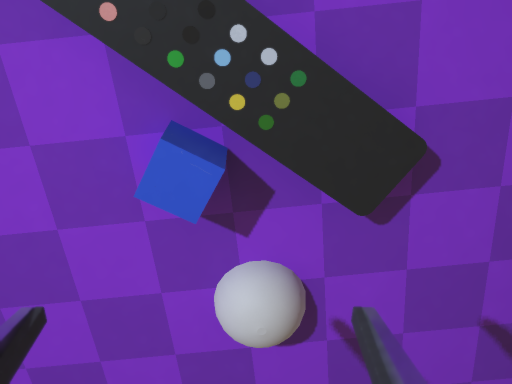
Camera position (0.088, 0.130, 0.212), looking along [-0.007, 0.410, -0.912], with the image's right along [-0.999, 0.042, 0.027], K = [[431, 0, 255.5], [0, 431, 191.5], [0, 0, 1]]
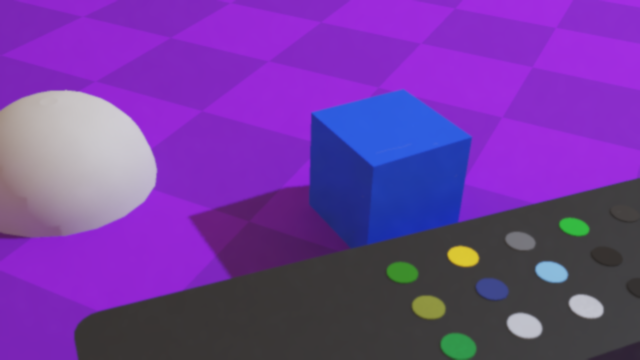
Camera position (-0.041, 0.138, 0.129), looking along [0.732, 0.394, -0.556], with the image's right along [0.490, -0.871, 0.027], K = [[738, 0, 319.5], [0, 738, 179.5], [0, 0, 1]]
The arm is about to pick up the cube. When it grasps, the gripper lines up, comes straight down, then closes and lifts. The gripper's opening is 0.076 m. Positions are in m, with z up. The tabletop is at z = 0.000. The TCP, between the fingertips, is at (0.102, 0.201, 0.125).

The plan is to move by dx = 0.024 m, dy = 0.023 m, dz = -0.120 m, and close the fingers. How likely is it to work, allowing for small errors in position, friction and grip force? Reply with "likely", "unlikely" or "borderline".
unlikely

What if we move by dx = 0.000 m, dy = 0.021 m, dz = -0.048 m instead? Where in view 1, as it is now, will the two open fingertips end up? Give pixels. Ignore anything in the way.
(114, 270) and (319, 271)

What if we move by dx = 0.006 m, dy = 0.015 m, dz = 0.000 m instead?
(36, 359) and (326, 358)
